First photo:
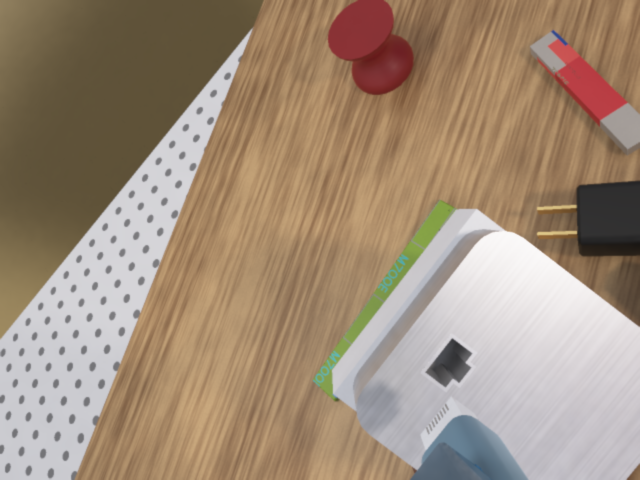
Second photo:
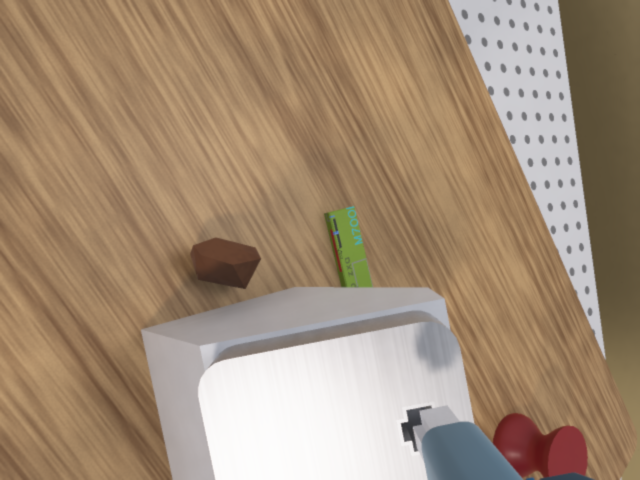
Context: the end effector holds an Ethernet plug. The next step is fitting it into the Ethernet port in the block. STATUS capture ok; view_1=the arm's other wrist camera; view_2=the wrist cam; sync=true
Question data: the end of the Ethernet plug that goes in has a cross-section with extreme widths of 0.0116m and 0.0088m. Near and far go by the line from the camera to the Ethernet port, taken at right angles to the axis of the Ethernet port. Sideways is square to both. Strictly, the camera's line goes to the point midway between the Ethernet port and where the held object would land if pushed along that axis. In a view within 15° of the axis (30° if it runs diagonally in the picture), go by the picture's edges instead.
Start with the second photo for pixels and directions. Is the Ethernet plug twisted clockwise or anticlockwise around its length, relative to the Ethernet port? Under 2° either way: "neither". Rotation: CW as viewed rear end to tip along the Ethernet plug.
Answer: neither

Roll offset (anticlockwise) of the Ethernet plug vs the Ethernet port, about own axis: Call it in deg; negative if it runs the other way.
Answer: 0

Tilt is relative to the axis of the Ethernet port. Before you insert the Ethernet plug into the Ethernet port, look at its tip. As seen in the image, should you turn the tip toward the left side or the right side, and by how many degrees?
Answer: The right side, 2 degrees

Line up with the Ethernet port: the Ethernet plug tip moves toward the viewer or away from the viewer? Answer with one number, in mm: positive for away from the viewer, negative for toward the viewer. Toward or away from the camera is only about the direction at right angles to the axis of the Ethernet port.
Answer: 8.8

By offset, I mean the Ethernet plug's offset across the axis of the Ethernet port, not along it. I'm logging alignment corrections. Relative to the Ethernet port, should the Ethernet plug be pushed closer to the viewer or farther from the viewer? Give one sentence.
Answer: It should be pushed farther from the viewer.
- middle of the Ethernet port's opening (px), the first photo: (448, 362)
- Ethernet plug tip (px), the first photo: (447, 423)
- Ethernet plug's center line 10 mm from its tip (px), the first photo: (456, 443)
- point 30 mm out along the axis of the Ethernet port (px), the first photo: (481, 402)
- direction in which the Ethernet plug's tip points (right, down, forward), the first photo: [0.05, -0.06, 1.00]
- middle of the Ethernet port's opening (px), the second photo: (422, 428)
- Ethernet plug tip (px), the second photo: (437, 432)
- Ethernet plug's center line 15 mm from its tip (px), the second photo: (455, 460)
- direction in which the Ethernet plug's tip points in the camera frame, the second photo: [-0.01, -0.01, 1.00]
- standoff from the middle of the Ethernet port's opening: 24.4 mm
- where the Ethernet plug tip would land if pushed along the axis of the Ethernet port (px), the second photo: (418, 395)
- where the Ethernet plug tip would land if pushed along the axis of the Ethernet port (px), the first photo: (426, 387)

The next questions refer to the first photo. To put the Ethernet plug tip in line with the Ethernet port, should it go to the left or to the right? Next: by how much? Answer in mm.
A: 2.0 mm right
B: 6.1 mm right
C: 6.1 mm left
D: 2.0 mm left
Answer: B

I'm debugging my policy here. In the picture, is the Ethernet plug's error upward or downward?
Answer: Downward

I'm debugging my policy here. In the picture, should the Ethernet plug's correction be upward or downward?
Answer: Upward
